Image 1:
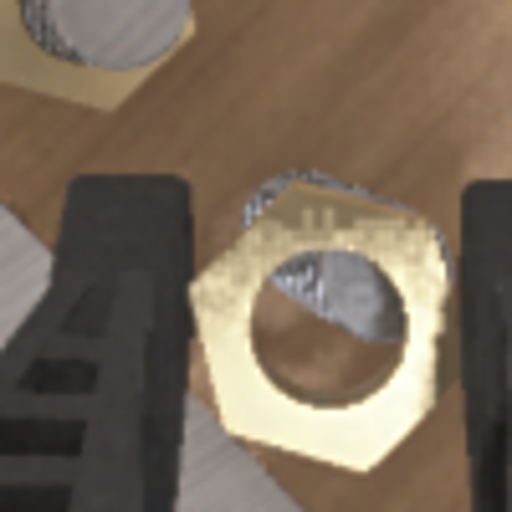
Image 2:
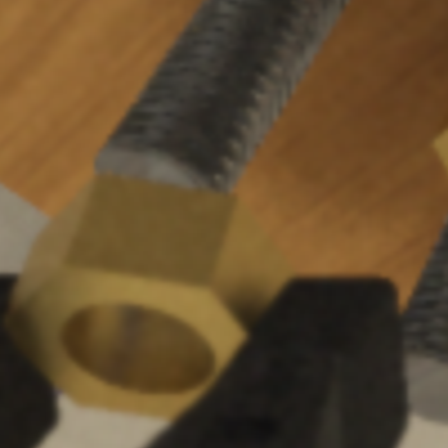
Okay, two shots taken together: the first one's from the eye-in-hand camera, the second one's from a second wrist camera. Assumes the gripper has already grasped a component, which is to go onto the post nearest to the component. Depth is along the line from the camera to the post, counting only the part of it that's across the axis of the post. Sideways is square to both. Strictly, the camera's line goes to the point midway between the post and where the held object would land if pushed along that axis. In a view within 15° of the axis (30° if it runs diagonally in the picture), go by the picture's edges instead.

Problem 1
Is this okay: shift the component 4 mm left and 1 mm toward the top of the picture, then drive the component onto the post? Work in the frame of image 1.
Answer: Not yet. That move goes the wrong way. Swing the component's back end 12° right, pivoting on its leading end. Move the component 4 mm right and 1 mm toward the top of the picture. Then guide it straight on.
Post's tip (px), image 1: (387, 274)
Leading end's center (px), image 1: (329, 313)
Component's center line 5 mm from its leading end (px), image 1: (329, 324)
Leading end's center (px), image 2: (171, 254)
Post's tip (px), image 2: (151, 194)
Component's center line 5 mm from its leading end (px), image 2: (148, 324)
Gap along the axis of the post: 5 mm
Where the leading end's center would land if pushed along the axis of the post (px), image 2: (212, 188)
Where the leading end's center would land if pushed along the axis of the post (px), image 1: (310, 301)

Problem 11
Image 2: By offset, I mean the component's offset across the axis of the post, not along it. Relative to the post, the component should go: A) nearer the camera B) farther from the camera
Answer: B

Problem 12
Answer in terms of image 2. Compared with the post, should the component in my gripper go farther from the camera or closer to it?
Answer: It should go farther from the camera.
